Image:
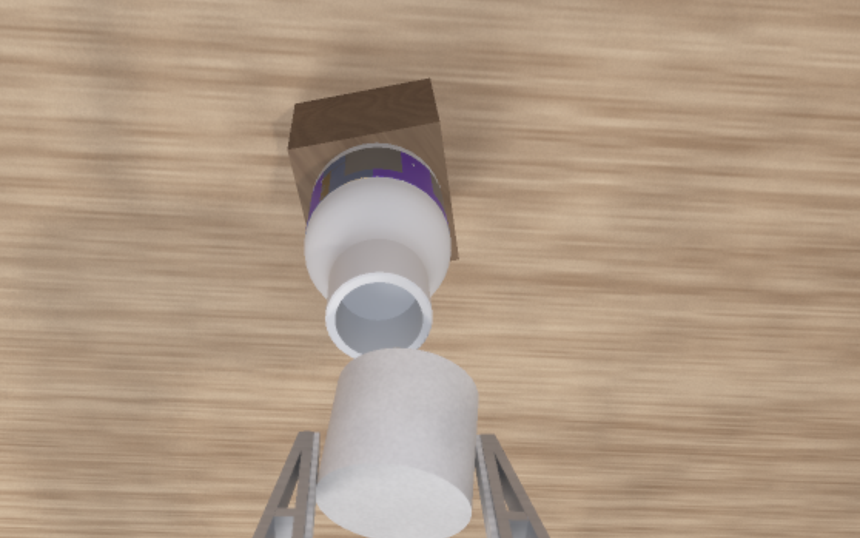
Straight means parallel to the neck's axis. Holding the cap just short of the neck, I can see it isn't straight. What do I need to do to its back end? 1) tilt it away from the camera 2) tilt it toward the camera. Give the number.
2
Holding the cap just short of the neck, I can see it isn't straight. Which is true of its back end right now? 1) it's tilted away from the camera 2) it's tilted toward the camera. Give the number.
1
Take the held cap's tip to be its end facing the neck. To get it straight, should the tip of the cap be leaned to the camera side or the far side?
Lean it 16° to the far side.
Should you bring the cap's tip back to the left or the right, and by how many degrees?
The left, 9°
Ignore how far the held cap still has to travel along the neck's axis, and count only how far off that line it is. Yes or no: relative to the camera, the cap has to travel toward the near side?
Yes
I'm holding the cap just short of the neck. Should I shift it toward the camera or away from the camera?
I should shift it toward the camera.
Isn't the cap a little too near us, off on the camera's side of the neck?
No
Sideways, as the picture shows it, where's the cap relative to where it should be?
Too far right
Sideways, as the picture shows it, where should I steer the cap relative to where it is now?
Further left
